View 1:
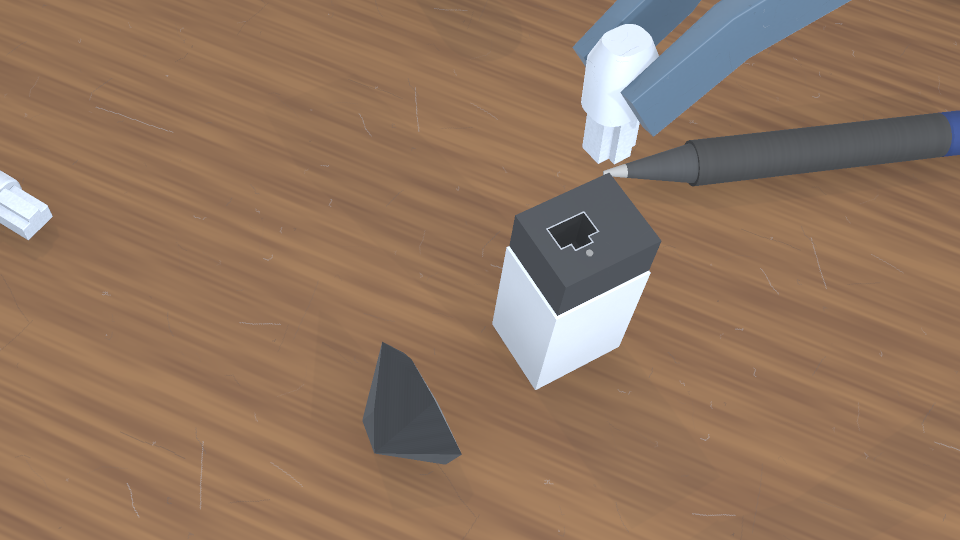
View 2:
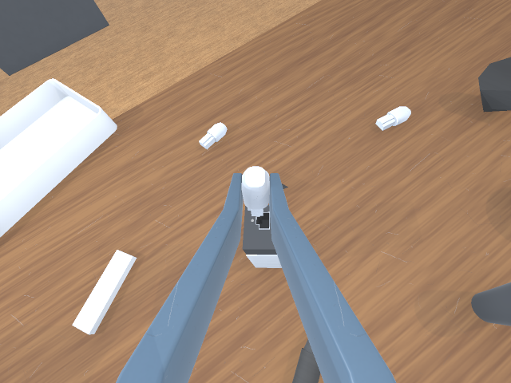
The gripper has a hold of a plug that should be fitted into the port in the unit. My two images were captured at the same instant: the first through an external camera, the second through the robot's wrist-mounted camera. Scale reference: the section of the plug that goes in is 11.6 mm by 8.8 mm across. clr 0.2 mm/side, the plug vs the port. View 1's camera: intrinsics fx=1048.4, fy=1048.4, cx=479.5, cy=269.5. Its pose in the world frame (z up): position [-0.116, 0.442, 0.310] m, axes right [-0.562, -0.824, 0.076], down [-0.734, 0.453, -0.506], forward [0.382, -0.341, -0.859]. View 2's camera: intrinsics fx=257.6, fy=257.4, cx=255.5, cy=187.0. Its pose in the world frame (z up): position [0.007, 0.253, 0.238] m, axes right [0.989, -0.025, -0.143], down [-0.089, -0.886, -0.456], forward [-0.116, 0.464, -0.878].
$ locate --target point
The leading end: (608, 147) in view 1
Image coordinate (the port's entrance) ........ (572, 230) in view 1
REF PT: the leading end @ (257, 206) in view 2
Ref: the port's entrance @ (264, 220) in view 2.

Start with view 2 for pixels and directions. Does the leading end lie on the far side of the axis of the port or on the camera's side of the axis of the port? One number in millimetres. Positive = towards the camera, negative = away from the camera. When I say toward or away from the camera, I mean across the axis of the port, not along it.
4
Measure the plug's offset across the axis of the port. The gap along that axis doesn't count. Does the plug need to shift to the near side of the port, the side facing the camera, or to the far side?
far
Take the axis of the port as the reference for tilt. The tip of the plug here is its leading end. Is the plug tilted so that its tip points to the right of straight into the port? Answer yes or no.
no
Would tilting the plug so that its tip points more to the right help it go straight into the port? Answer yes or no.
yes
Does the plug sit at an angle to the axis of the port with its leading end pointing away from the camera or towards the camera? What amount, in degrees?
away, 2°
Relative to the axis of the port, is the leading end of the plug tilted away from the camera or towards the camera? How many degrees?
away, 2°
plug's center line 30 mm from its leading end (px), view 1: (624, 57)
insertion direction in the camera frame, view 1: [-0.08, 0.51, 0.86]
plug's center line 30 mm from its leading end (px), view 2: (255, 181)
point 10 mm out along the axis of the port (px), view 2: (262, 215)
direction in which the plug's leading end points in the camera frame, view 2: [0.03, 0.46, 0.89]
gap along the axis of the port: 35 mm
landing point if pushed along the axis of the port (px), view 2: (264, 226)
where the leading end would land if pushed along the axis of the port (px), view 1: (585, 223)
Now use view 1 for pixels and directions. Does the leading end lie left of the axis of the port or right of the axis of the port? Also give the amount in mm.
right, 3 mm
